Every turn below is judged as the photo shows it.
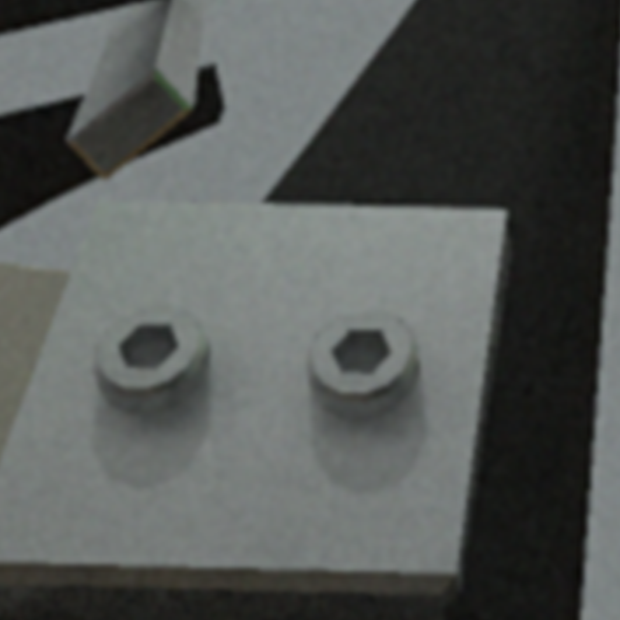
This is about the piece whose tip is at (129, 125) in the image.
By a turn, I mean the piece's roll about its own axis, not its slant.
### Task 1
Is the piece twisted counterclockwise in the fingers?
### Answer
yes
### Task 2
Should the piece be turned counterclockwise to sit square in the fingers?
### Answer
no
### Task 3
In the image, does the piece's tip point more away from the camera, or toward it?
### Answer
toward
